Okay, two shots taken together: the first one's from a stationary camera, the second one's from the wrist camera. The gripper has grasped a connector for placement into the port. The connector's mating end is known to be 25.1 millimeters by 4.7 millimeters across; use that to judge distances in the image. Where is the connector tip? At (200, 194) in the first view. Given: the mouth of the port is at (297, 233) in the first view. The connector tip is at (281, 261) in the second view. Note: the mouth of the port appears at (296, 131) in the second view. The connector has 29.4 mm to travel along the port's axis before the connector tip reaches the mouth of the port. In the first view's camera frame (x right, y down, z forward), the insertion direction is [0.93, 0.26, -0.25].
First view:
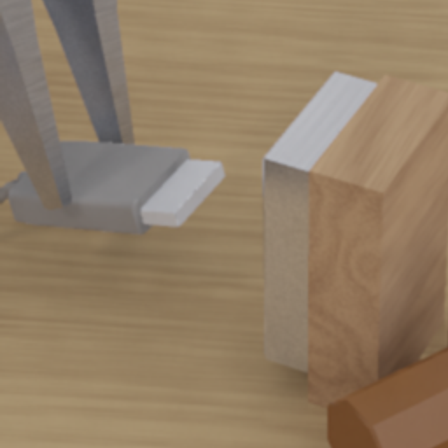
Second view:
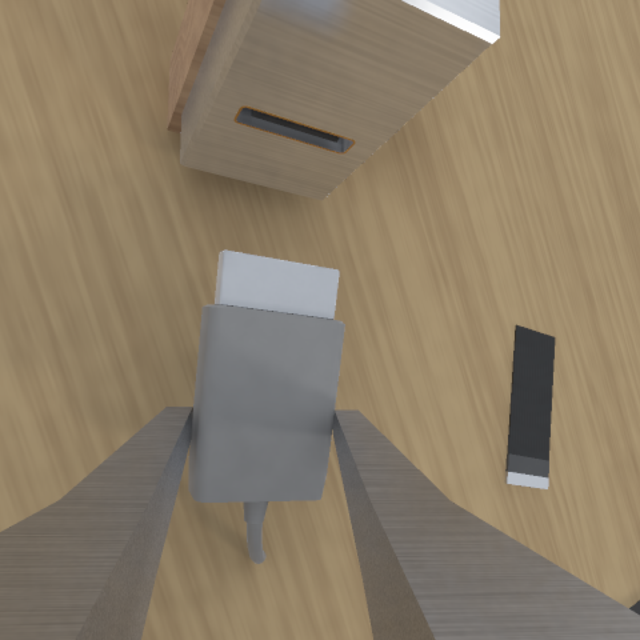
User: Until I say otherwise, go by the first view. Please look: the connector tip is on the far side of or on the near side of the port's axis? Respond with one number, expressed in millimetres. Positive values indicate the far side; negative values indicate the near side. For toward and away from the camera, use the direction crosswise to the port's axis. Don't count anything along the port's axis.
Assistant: 2.1
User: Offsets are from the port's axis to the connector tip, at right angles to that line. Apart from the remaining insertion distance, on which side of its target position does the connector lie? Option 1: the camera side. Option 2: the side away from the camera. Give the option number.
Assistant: 2
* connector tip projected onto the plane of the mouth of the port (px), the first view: (303, 225)
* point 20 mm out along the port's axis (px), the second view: (295, 221)
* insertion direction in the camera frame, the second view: [0.01, -0.99, 0.10]
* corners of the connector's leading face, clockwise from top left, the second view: (218, 251), (224, 249), (340, 270), (331, 271)
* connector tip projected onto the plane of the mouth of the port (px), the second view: (283, 126)
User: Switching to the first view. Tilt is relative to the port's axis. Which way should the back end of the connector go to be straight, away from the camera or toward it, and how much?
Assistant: Toward the camera, 10 degrees.
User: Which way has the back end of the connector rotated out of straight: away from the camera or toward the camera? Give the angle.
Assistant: Away from the camera, 10°
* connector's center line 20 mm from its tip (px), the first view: (134, 188)
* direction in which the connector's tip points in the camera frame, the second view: [0.12, -0.99, -0.12]
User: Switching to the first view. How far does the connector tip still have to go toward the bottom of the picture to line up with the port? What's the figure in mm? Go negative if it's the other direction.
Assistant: 2.3
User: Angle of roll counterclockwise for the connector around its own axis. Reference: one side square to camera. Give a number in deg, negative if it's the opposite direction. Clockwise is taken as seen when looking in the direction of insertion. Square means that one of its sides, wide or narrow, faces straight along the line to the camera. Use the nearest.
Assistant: -35
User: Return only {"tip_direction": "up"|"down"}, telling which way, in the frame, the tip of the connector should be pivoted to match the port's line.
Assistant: {"tip_direction": "down"}
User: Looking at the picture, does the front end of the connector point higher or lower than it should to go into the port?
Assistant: higher
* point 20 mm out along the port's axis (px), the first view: (227, 212)
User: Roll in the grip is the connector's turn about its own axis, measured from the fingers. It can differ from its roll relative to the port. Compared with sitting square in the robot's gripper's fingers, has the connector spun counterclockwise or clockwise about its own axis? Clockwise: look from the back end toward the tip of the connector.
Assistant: clockwise
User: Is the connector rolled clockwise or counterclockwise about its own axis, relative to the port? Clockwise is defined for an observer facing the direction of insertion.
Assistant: counterclockwise
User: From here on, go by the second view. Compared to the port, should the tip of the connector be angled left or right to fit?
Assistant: Left.
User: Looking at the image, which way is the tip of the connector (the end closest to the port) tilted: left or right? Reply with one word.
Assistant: right
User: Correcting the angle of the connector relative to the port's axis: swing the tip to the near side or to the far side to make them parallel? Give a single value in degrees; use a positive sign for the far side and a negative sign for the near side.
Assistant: 13
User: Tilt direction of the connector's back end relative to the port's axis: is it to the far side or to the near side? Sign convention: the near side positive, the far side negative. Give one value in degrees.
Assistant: -13
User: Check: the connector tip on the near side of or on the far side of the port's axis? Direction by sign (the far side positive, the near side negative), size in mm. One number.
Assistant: -1.5
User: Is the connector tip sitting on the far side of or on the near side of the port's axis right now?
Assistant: near side
